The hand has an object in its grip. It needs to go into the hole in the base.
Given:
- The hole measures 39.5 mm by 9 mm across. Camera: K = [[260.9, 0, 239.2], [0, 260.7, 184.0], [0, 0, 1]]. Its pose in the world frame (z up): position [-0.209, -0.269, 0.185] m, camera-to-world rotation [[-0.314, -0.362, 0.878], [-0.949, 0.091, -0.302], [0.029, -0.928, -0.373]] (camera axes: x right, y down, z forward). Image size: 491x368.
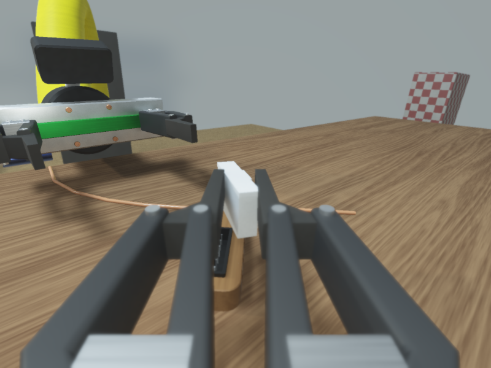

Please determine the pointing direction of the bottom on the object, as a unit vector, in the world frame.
[0.00, 0.00, -1.00]
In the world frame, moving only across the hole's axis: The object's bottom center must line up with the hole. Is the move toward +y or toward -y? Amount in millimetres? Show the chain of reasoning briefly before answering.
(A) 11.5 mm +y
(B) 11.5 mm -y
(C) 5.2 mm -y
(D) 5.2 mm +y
Move to the right ≈ -8.4 mm, along [-0.27, -0.96, 0.00]
Move away from the viewer ≈ 10.6 mm, along [0.96, -0.27, 0.00]
y: -8.4 × -0.96 + 10.6 × -0.27 = 5.2 mm
Answer: D
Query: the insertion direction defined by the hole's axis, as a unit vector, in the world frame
[0.00, 0.00, -1.00]
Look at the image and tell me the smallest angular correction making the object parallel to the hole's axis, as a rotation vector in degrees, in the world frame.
[0, 0, 0]
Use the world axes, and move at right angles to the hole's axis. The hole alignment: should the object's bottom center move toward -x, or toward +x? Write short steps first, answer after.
Move to the right ≈ -8.4 mm, along [-0.27, -0.96, 0.00]
Move away from the viewer ≈ 10.6 mm, along [0.96, -0.27, 0.00]
x: -8.4 × -0.27 + 10.6 × 0.96 = 12.4 mm
Answer: +x
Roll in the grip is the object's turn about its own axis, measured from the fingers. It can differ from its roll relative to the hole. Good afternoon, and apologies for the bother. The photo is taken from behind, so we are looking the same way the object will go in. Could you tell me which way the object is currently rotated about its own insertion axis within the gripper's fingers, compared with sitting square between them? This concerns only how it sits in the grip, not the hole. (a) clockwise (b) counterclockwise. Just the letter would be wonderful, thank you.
b
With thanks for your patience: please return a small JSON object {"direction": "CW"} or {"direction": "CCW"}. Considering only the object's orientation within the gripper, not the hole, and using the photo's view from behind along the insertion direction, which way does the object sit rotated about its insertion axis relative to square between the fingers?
{"direction": "CCW"}
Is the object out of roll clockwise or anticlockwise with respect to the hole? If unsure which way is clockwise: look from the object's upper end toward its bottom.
anticlockwise
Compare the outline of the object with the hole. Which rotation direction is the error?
Counterclockwise
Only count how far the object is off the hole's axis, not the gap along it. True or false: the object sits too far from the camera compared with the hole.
False
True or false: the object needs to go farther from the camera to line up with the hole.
True
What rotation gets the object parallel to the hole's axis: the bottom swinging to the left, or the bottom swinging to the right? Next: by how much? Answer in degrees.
0°
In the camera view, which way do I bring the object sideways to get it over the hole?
To the left
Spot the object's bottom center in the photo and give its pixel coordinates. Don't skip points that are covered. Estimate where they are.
(234, 215)
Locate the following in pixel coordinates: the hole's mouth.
(218, 247)
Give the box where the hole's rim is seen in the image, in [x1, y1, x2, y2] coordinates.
[204, 228, 229, 271]
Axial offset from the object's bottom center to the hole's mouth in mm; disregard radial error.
25.7 mm
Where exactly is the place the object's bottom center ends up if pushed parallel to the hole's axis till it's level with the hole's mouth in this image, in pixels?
(233, 258)
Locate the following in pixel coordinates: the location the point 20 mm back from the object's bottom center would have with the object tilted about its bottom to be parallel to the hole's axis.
(235, 177)
